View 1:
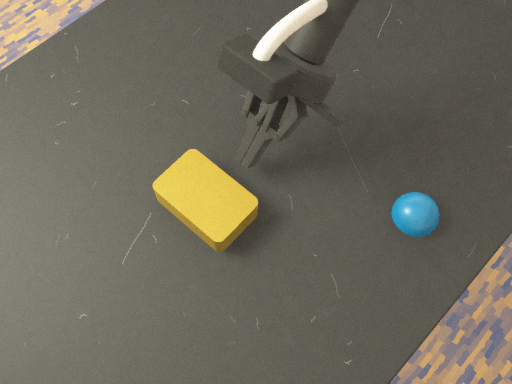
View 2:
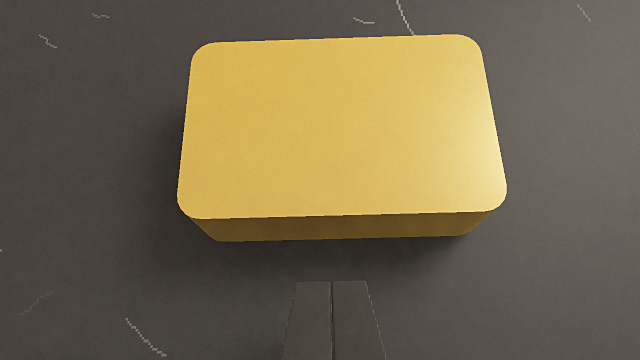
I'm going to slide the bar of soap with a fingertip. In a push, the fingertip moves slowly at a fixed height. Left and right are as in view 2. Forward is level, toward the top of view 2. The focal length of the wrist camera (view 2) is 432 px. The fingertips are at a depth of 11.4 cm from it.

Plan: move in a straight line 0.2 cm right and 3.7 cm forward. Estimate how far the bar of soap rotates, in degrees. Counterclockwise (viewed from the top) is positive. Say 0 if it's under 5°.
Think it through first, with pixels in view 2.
The push goes from (331, 309) to (338, 177).
In view 2, it goes mostly up.
The center of mass is at (337, 139). Projected to the push's height, it's at (337, 127).
The push's line passes through the center of mass.
Pushing up, through the center of mass, slides it with almost no turn.
Answer: 0
